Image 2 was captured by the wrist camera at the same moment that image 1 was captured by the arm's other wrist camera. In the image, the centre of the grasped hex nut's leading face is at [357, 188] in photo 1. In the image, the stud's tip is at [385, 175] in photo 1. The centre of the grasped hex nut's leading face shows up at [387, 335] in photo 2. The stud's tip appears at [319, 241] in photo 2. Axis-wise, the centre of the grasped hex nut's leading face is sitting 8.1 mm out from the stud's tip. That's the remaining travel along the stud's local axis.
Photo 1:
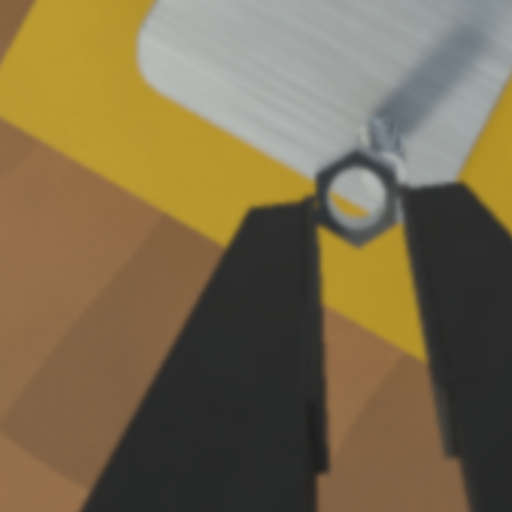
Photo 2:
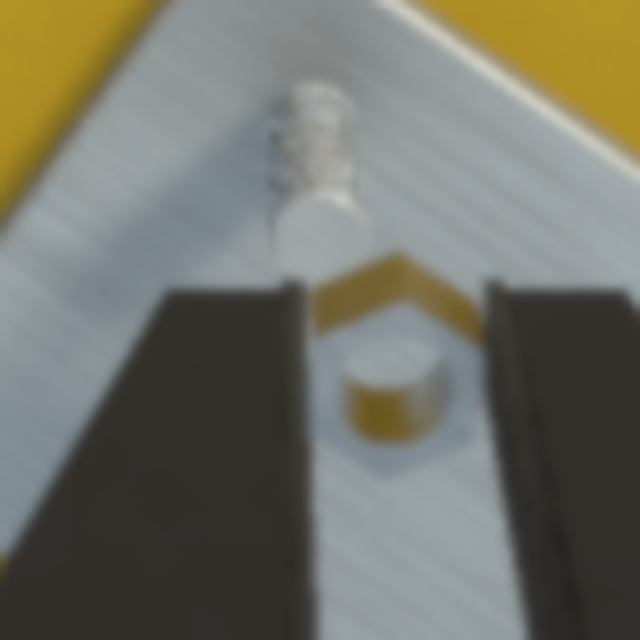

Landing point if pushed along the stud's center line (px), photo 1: [355, 165]
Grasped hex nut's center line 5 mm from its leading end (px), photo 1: [356, 198]
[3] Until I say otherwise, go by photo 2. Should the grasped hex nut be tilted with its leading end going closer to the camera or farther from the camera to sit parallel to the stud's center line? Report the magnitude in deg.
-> 6.0° farther
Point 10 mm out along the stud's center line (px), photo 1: [389, 203]
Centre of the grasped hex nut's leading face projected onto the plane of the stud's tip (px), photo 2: [379, 266]
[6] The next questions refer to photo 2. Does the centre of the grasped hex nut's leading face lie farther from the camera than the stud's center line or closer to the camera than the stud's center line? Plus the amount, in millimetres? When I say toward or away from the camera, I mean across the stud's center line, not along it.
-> 1.9 mm farther
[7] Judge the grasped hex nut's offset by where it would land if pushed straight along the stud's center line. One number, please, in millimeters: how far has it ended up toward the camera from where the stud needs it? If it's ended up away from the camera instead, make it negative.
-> -1.9 mm
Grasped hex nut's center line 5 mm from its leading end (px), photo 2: [394, 390]
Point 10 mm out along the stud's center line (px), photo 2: [326, 326]
